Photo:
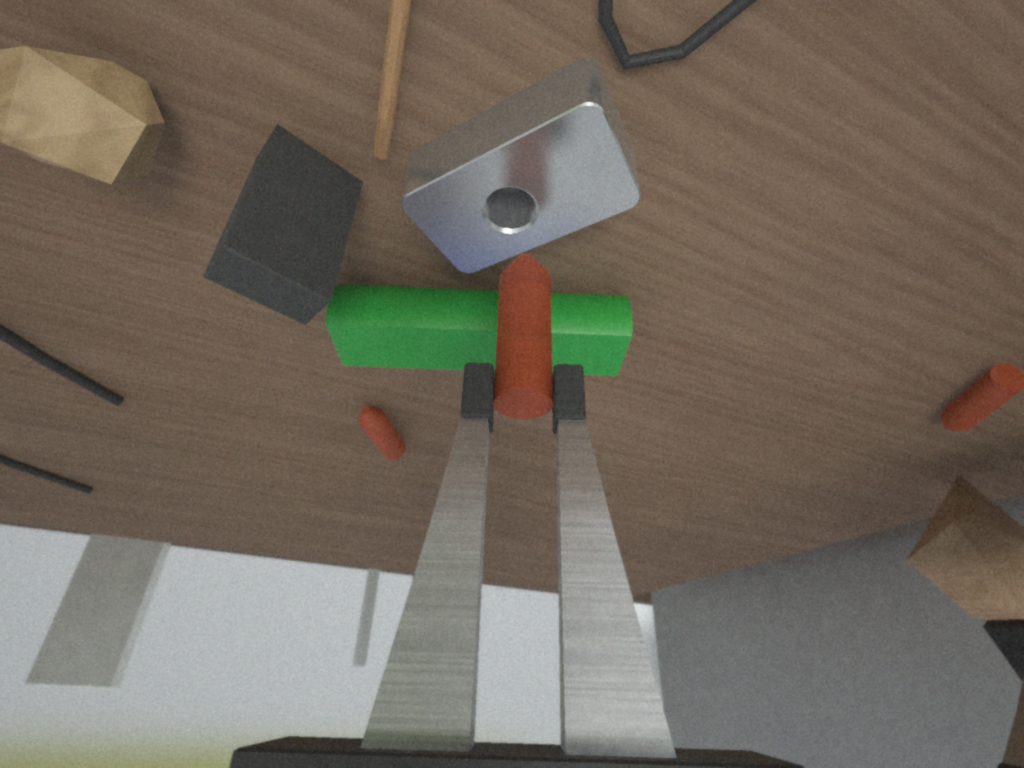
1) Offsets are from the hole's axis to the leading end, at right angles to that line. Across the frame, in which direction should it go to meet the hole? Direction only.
left
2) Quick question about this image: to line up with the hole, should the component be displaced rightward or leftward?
It should be displaced leftward.
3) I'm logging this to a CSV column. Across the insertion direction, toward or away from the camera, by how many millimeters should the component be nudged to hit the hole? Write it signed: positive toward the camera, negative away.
9.1
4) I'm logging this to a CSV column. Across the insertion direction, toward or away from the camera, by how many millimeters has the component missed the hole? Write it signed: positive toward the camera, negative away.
-9.1
